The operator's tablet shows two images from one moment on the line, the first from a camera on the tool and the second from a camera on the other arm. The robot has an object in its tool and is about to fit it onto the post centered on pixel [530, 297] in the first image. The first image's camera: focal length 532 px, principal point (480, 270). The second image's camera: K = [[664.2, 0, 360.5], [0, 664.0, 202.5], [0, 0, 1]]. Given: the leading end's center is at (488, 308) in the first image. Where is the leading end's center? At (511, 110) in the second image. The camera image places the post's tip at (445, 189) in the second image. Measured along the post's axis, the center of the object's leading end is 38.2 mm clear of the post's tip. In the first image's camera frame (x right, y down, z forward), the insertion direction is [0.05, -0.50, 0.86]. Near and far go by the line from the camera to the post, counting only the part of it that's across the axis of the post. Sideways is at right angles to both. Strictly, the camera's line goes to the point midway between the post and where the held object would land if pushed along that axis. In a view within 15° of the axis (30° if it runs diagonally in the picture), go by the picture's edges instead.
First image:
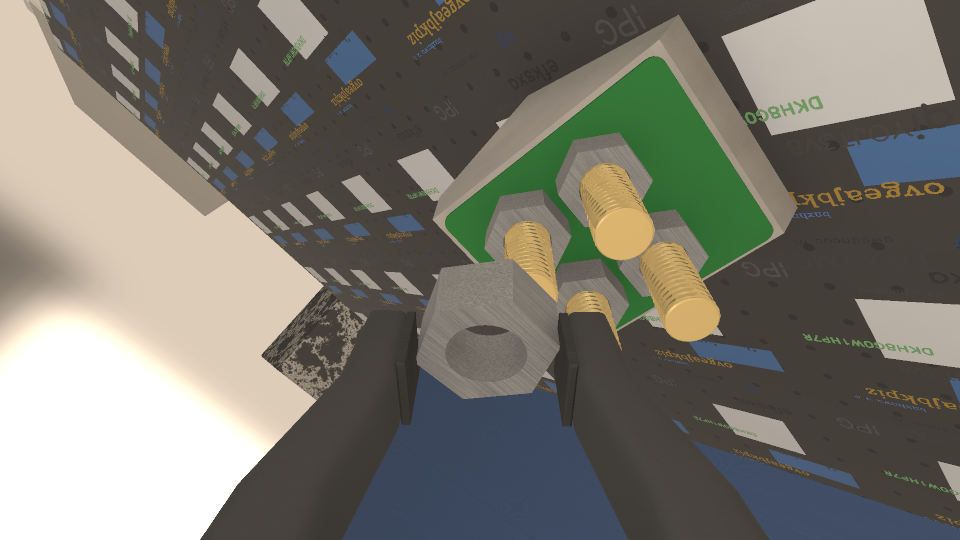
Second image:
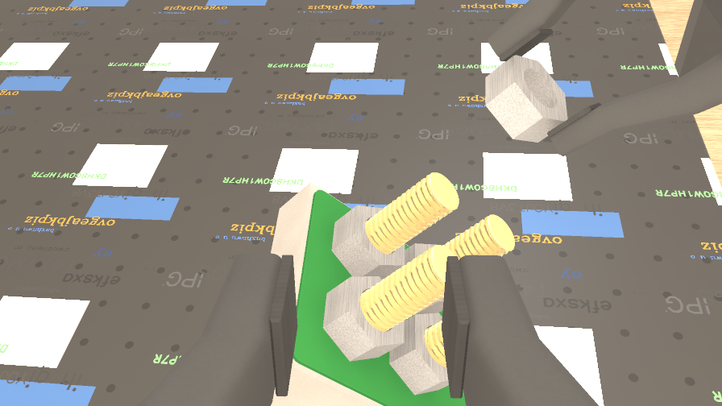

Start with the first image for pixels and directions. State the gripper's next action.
Swing the object's rear end 8° closer to the camera, pivoting on its leading end. Move the object 12.9 mm right and 21.2 mm farther from the camera. Then guide it straight on.
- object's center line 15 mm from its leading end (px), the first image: (486, 349)
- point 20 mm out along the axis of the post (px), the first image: (531, 331)
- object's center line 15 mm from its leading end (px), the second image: (537, 90)
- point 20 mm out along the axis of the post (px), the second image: (479, 165)
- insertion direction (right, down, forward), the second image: [-0.66, 0.51, 0.55]
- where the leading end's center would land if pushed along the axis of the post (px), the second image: (448, 157)
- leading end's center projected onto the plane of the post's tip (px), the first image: (492, 244)
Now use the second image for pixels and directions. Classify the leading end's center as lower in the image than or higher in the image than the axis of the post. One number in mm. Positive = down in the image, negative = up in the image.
-11.1
